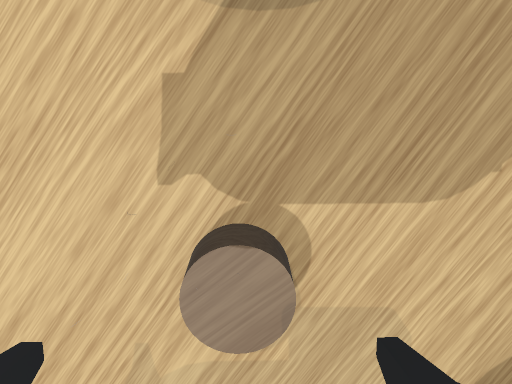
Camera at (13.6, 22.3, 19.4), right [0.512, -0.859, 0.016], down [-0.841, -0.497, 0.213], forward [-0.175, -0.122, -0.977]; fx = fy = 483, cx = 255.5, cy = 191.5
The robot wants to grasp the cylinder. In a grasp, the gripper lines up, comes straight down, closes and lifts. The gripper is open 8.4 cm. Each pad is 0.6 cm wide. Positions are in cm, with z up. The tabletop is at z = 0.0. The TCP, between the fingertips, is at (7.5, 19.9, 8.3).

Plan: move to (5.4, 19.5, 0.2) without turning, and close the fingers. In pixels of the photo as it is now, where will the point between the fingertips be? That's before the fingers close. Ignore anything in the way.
(208, 290)

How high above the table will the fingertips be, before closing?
0.2 cm

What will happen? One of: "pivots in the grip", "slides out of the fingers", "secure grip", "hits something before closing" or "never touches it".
secure grip

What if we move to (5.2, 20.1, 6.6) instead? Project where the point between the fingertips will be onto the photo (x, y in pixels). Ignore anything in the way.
(169, 374)

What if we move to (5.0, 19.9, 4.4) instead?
(183, 344)
